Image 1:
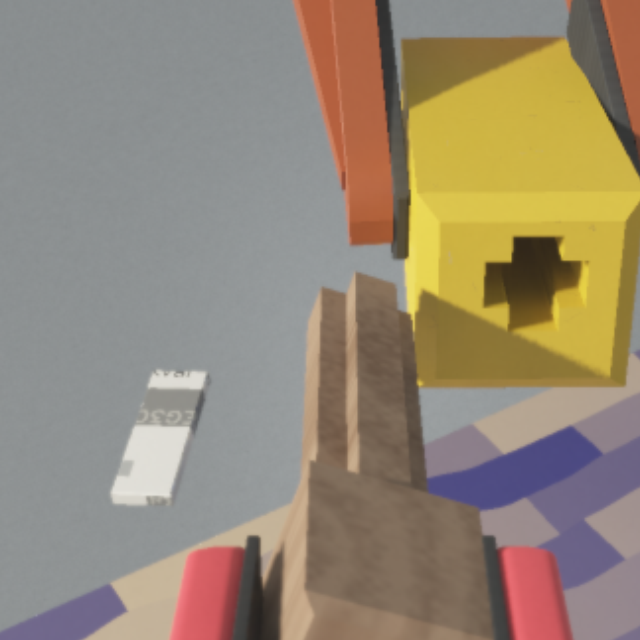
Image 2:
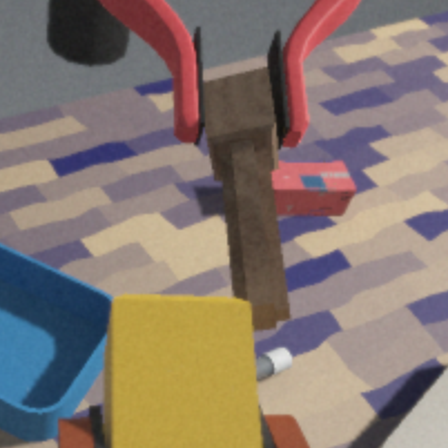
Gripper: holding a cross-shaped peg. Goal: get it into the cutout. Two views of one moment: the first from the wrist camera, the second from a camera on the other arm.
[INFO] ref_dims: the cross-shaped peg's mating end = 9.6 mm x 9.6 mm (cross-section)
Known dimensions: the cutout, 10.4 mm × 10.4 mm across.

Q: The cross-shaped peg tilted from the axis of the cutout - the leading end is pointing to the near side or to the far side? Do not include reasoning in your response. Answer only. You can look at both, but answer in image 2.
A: near side
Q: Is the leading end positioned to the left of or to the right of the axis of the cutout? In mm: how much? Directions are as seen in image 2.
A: right, 16.5 mm
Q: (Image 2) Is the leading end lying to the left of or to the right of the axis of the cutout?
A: right
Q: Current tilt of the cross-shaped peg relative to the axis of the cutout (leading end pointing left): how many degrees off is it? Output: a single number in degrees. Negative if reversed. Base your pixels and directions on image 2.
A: -1
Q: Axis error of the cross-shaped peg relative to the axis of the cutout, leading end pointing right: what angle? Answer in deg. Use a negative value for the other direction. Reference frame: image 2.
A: +1
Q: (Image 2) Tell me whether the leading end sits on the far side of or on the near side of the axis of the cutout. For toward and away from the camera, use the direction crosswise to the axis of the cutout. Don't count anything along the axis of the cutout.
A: far side
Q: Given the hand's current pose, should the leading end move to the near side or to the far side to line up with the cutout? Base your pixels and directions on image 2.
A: near side
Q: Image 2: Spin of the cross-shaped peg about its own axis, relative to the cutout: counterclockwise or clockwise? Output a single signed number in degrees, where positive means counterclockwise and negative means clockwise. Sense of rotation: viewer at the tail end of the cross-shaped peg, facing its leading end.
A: -20
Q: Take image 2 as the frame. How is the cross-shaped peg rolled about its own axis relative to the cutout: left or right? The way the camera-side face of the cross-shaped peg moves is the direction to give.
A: left
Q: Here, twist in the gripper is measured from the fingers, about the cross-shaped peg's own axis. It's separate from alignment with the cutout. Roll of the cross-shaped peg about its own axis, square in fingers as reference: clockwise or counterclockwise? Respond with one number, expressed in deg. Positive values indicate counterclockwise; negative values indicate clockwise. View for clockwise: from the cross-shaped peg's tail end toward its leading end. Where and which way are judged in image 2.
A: -20
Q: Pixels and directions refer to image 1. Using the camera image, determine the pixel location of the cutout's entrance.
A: x=535, y=284
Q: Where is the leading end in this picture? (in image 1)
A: x=359, y=318
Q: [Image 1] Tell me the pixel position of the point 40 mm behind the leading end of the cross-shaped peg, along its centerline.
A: x=365, y=563
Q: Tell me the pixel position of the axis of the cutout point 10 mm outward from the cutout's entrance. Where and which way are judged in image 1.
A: x=547, y=327
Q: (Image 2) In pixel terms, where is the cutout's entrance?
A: x=168, y=313
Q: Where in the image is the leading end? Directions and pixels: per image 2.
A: x=262, y=318
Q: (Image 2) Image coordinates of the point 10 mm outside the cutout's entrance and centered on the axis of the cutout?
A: x=167, y=264
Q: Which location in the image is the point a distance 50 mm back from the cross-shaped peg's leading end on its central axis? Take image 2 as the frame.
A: x=238, y=111
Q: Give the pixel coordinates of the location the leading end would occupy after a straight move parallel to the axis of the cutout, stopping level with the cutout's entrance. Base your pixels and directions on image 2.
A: x=263, y=324
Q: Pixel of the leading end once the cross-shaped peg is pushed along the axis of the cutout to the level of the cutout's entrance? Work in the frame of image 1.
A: x=359, y=312
